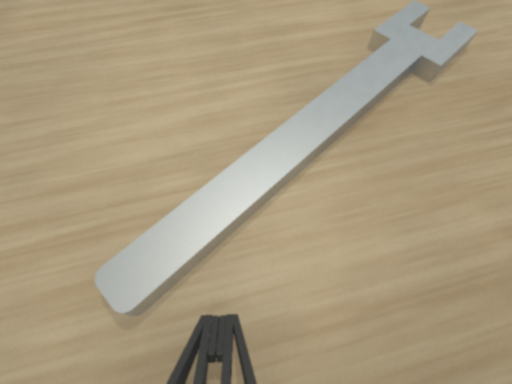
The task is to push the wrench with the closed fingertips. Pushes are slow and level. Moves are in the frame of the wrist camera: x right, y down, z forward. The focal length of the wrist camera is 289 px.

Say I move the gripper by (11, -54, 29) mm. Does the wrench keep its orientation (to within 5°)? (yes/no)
no
